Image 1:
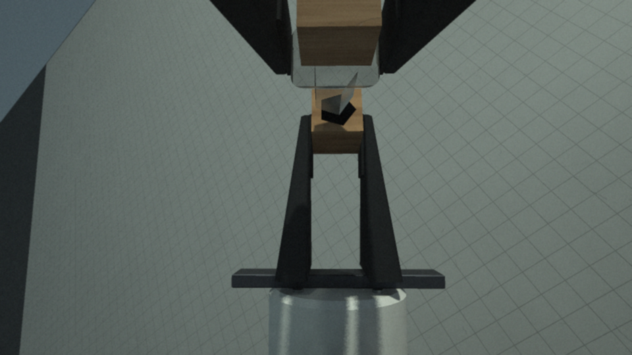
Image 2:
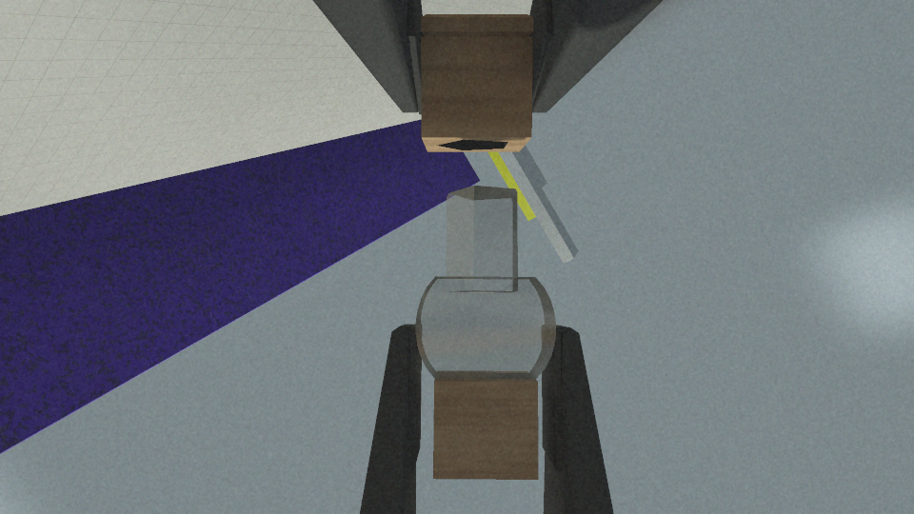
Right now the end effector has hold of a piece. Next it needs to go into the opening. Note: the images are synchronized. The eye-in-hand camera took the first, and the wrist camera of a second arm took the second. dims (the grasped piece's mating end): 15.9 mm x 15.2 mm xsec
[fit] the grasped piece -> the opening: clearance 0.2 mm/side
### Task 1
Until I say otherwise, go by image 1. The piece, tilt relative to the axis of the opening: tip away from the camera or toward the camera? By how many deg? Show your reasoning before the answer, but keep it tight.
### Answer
If it were straight, the piece would be seen about 34° from end-on
It's seen about 24° from end-on
Its tail end leans 34 - 24 = 10° toward the camera, so its tip points away from the camera
Final answer: Away, 10°
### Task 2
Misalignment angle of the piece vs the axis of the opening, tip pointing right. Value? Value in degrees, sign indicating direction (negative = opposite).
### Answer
-1
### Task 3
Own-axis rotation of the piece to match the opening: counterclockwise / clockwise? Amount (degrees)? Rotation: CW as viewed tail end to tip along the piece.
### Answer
0°
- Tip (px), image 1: [332, 97]
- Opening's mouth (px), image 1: [336, 109]
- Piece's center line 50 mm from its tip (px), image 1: [337, 19]
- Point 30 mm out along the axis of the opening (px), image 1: [339, 64]
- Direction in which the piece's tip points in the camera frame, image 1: [0.02, 0.20, 0.98]
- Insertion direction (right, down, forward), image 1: [0.03, 0.35, 0.93]
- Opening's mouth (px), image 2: [474, 145]
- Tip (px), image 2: [484, 193]
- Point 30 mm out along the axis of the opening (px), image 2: [474, 279]
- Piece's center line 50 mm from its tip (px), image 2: [483, 423]
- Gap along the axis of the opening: 10.7 mm
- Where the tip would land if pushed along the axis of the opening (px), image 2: [484, 144]
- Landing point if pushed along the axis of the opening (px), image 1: [332, 111]
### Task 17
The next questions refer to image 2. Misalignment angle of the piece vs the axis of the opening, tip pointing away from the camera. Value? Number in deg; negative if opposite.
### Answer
10
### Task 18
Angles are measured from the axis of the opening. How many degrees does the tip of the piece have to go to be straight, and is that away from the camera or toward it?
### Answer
10°, toward the camera
